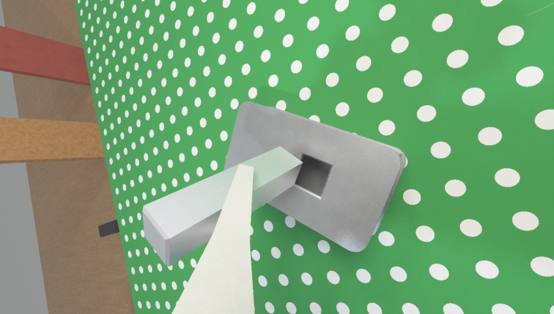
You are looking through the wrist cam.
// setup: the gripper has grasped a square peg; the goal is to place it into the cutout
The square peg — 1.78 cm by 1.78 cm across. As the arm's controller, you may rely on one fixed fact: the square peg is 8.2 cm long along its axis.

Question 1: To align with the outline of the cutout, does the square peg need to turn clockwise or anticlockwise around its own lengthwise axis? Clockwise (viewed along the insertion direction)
Anticlockwise
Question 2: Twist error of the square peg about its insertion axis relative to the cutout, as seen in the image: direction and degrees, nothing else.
clockwise 12°
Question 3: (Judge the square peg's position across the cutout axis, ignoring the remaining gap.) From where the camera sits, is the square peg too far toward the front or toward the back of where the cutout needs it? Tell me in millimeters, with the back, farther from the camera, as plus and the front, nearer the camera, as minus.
+9 mm
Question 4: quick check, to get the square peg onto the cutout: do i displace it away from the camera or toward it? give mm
toward the camera, 9 mm
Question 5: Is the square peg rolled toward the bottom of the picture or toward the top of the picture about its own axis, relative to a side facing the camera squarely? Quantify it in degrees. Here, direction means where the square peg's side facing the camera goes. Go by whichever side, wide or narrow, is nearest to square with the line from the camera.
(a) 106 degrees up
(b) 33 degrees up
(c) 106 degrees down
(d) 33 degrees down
b
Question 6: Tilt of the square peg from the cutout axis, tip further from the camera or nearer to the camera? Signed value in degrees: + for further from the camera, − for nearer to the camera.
-12
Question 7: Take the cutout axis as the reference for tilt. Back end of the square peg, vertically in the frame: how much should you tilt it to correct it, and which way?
13°, up
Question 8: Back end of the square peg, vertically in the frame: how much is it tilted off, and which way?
13°, down
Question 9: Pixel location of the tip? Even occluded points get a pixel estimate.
(288, 165)
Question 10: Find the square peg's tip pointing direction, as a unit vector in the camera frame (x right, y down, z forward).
[0.64, -0.30, 0.71]
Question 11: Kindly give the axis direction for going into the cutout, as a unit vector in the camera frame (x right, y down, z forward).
[0.54, -0.04, 0.84]
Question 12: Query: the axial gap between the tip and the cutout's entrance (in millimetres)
8 mm
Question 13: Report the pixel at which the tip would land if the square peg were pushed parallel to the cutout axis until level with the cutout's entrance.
(294, 164)
